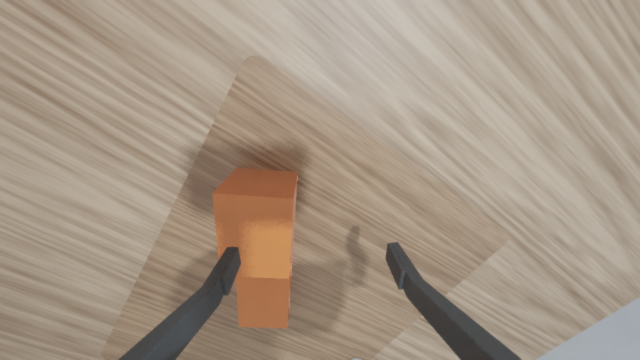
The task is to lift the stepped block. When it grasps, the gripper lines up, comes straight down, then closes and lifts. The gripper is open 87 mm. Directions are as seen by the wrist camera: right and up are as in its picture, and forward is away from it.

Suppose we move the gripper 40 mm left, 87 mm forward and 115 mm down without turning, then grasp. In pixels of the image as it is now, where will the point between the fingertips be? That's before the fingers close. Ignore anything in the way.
[276, 339]

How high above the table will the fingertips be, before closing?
20 mm

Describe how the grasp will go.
The fingers miss it, and close on air.

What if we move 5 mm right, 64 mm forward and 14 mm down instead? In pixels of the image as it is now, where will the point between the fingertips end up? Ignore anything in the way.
[321, 245]

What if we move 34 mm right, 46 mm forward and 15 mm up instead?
[357, 215]

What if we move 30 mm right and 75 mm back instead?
[423, 349]

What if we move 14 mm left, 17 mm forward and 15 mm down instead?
[293, 266]

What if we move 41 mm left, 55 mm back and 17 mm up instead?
[191, 258]

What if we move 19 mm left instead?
[281, 252]

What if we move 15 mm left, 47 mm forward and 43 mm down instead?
[296, 286]

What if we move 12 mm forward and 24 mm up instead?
[314, 210]
